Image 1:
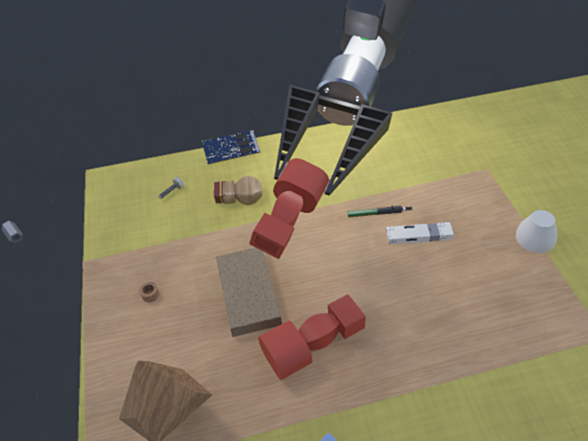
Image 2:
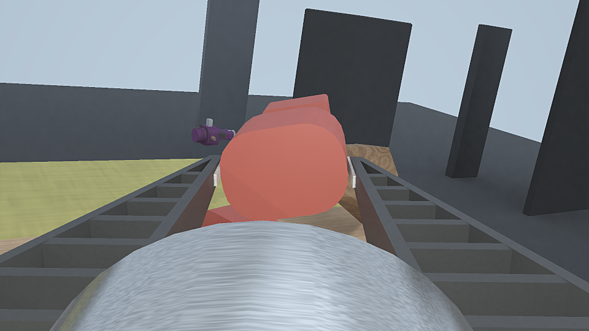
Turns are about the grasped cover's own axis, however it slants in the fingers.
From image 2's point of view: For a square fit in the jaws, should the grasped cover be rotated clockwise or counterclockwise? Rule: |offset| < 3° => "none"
clockwise
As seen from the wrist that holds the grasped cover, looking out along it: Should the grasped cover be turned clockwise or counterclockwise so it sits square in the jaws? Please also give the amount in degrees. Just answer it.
10° clockwise
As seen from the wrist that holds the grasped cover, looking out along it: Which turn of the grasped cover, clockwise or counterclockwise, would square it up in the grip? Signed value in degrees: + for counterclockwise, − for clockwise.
-10
